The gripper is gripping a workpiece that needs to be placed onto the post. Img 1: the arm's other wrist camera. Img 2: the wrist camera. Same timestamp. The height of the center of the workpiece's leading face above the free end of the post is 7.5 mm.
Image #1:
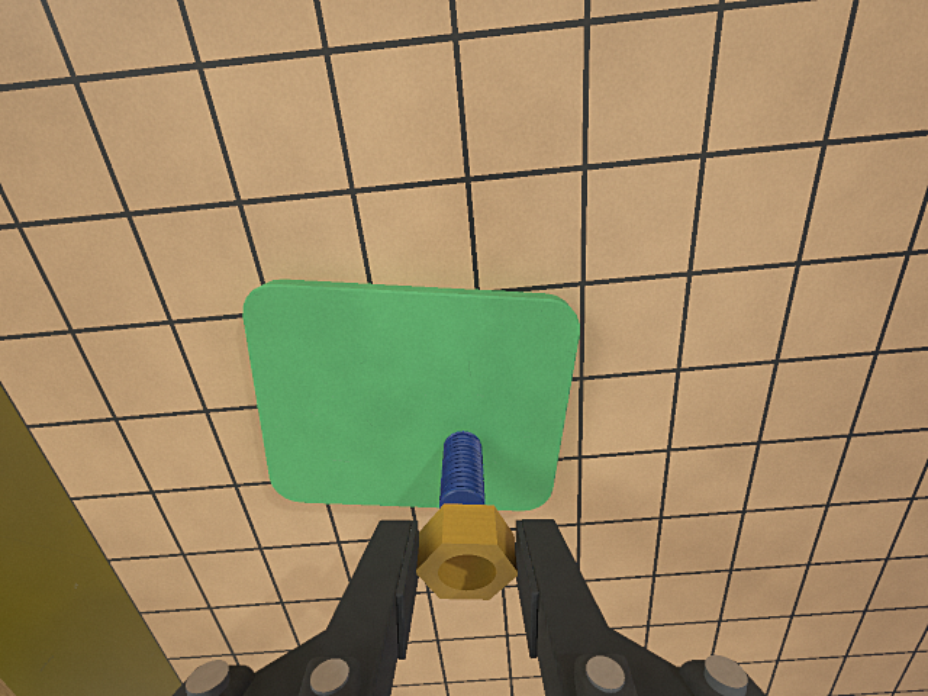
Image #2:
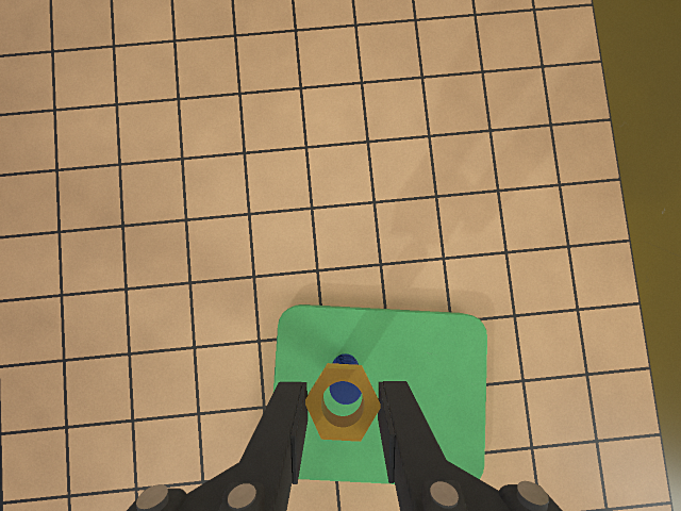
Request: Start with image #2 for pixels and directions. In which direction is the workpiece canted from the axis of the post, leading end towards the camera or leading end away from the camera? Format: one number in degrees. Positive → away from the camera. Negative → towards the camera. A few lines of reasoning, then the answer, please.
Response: If it were straight, the workpiece would be seen about 19° from end-on
It's seen about 13° from end-on
Its rear end leans 19 - 13 = 6° towards the camera, so its leading end points away from the camera
Final answer: 6
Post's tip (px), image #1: (462, 508)
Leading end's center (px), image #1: (466, 532)
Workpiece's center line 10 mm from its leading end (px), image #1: (467, 572)
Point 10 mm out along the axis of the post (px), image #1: (462, 540)
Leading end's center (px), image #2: (342, 395)
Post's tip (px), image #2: (346, 387)
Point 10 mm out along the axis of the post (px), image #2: (346, 398)
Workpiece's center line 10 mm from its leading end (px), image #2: (342, 403)
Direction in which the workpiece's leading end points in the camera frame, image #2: [0.00, 0.18, 0.98]
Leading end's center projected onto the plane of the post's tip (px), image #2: (342, 387)
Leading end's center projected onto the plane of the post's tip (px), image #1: (466, 508)

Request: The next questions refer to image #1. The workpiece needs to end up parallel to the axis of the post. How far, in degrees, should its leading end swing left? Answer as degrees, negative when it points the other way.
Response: 0
